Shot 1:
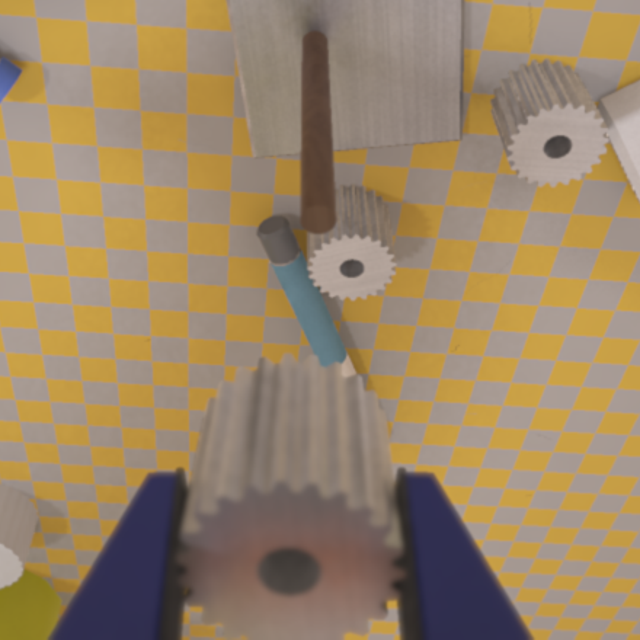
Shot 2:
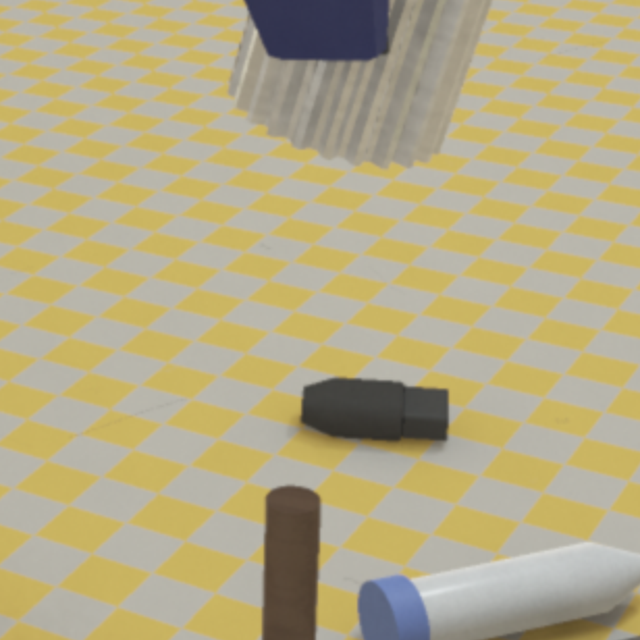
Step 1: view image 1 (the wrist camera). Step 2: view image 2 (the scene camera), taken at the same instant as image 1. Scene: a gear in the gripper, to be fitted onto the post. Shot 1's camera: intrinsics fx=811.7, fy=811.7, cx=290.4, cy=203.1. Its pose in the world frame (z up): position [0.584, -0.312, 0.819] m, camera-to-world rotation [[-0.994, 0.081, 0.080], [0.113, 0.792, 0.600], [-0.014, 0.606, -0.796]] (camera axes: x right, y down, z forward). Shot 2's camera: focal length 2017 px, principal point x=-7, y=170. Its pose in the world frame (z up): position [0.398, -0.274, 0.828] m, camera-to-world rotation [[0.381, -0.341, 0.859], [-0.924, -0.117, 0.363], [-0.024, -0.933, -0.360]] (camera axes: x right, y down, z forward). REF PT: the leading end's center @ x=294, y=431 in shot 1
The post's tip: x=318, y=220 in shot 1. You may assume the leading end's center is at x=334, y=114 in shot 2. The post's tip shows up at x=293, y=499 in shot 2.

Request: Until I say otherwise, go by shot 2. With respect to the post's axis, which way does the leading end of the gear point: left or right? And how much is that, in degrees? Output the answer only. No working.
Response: 14° left
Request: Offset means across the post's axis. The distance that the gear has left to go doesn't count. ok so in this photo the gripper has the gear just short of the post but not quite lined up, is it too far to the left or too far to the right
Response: too far to the right
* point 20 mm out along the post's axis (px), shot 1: x=320, y=303
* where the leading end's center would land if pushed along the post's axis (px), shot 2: x=319, y=488
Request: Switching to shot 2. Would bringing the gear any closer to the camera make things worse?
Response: No
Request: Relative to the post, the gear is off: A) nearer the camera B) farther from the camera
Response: B
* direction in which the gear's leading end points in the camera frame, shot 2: [-0.20, 0.87, 0.45]
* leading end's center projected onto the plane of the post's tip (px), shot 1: x=297, y=211
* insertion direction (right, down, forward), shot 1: [0.01, -0.61, 0.80]
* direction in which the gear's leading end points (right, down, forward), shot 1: [0.03, -0.39, 0.92]
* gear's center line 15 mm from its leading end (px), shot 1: x=291, y=522
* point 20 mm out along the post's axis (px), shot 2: x=298, y=336
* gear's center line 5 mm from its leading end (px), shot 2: x=347, y=71
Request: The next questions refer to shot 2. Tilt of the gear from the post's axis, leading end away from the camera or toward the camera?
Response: away
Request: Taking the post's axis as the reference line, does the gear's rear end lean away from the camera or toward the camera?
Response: toward
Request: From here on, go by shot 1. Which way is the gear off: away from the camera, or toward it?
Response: toward
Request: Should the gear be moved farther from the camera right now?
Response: Yes
